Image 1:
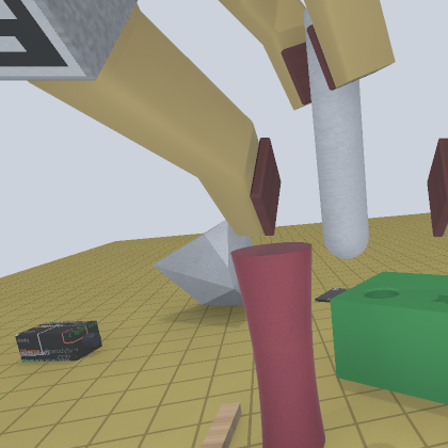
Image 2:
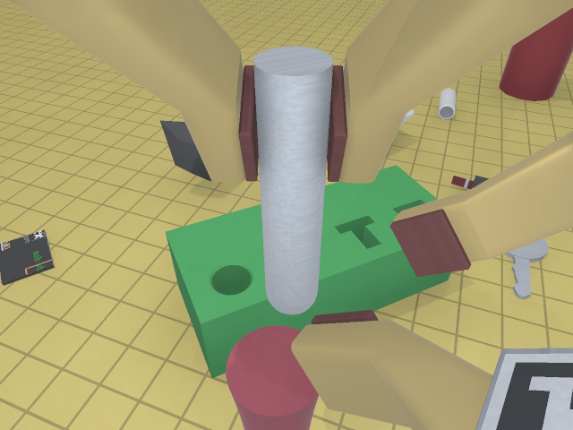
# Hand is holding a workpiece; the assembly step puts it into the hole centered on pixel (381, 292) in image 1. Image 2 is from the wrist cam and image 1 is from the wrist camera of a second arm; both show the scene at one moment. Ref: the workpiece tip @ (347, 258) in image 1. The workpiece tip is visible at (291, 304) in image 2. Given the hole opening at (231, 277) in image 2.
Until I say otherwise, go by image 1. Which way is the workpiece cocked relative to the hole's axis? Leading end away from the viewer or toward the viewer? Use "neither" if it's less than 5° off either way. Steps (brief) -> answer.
If it were straight, the workpiece would be seen about 79° from end-on
It's seen about 79° from end-on
Its top leans 79 - 79 = 0°
Answer: neither
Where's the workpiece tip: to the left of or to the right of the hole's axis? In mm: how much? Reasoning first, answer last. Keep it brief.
Leading end at (347, 258), hole at (381, 292)
Gap along the axis ≈ 24.0 mm
Pushed straight in, it lands at (352, 324)
Its miss has a component of 30.2 px to the left
Scale that way ≈ 2.5 px/mm
Offset = 30.2 / 2.5 = 12.1 mm
Answer: 12.1 mm left
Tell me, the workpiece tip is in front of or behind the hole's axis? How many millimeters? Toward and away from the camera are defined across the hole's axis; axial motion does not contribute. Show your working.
Image 1: leading end at (347, 258), hole at (381, 292)
Image 2: leading end at (291, 304), hole at (231, 277)
Let g be the gap along the axis, d the offset away from image 1's camera, and s the offset to the right in image 1
s ≈ -12.1 mm
In image 1 it looks 12.2 mm out along the axis: 0.96 g + 0.29 d + 0.01 s = 12.2
In image 2 it looks 17.0 mm across the axis (right is positive): -0.69 d + 0.72 s = 17.0
Solving: g = 24.1 mm, d = -37.3 mm
Answer: 37.3 mm in front
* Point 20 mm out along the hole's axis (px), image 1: (379, 249)
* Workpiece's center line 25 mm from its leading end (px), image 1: (342, 182)
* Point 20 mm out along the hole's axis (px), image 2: (227, 241)
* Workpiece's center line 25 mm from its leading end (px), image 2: (292, 245)
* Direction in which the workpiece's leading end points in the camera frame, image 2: [0.00, 0.76, 0.65]
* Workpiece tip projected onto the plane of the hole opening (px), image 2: (291, 348)
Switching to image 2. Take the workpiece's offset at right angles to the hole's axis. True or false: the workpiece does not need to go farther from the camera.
False
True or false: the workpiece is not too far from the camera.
True
